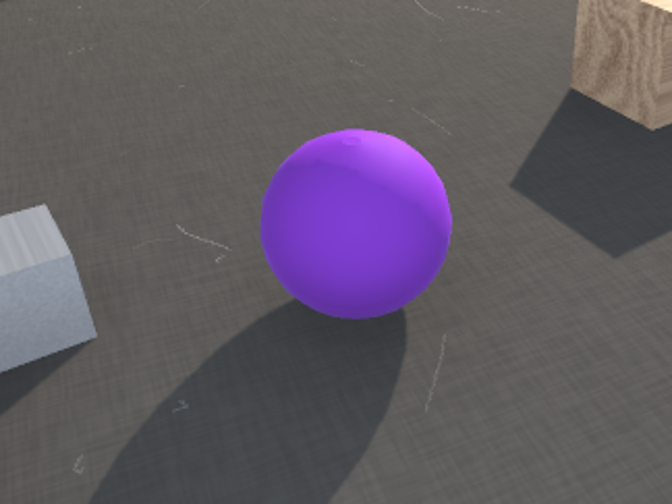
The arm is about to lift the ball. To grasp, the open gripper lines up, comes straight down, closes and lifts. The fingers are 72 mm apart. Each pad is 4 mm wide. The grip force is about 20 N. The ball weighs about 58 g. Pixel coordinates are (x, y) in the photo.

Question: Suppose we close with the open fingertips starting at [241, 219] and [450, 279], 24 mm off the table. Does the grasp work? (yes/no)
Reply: yes
